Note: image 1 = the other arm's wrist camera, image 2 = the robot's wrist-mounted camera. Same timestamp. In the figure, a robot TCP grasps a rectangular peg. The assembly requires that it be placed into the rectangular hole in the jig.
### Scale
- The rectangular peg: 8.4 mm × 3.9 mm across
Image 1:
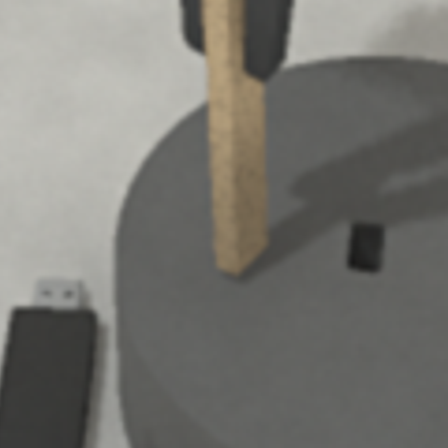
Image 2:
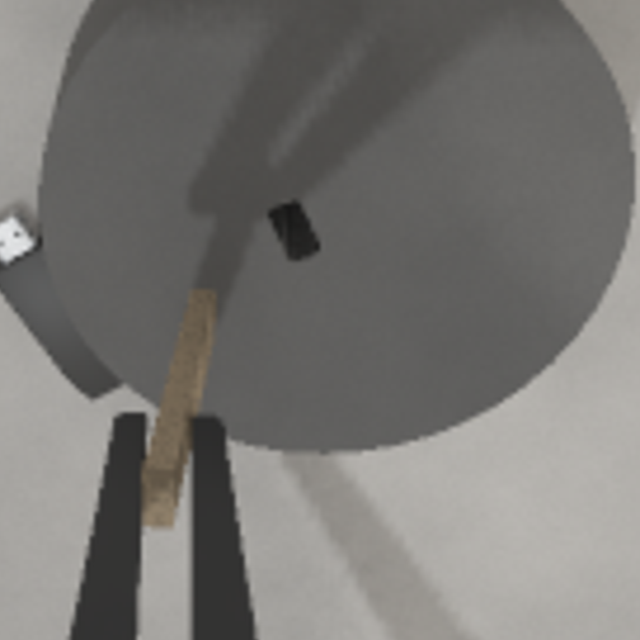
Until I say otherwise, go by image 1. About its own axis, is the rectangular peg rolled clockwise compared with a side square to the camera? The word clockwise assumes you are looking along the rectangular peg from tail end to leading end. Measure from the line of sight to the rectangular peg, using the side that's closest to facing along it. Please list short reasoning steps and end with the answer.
Across its leading end, its midline runs from (230, 248) to (253, 258)
Square to the camera, that would run from (228, 254) to (255, 253)
So it's rolled about 35° clockwise
So: yes
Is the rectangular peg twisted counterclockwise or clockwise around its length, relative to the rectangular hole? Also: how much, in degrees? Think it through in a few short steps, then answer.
Across its leading end, its midline runs from (230, 248) to (253, 258)
Matched to the rectangular hole, that would run from (228, 252) to (255, 254)
So it's rolled about 25° clockwise
So: 25 degrees clockwise
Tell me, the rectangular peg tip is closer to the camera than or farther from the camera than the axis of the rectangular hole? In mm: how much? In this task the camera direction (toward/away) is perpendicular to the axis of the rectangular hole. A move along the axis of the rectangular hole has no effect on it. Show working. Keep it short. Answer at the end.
Image 1: leading end at (242, 253), rectangular hole at (366, 246)
Image 2: leading end at (202, 314), rectangular hole at (294, 232)
Let g be the gap along the axis, d the offset away from image 1's camera, and s the offset to the right in image 1
s ≈ -17.9 mm
In image 1 it looks -3.5 mm out along the axis: 0.67 g + 0.74 d + 0.05 s = -3.5
In image 2 it looks 10.2 mm out along the axis: 0.47 g - 0.84 d - 0.26 s = 10.2
Solving: g = 2.1 mm, d = -5.4 mm
So: 5.4 mm closer
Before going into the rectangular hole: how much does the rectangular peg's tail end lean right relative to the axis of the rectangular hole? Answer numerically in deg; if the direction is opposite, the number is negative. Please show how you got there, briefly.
Leading end at (242, 253)
30 mm back along its center line: (235, 82)
If it were straight, that would be at (248, 101)
The difference has a component of 15.4 px left
At about 7.55 px/mm, that's 15.4 / 7.55 = 2.0 mm
Its tail end leans asin(2.0 / 30) = 4° that way, so its leading end points right
So: -4
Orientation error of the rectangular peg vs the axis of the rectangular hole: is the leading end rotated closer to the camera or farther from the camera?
closer
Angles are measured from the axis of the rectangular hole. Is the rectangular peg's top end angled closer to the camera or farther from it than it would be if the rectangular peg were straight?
It's angled farther from the camera.
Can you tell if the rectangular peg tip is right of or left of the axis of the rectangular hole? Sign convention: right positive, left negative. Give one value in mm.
-17.9
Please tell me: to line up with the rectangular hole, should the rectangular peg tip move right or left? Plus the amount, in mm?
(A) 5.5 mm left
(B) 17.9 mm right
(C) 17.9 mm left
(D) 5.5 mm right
B
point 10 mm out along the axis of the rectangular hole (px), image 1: (371, 199)
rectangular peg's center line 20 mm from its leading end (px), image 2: (186, 380)
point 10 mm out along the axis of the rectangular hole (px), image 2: (300, 266)
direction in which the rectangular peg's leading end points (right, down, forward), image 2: [0.20, -0.37, 0.91]
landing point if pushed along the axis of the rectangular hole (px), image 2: (202, 307)
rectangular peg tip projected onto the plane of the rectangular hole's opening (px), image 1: (241, 263)
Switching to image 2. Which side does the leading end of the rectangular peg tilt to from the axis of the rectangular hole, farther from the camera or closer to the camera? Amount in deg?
5 degrees farther
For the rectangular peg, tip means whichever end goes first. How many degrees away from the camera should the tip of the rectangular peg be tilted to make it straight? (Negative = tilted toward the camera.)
-5°
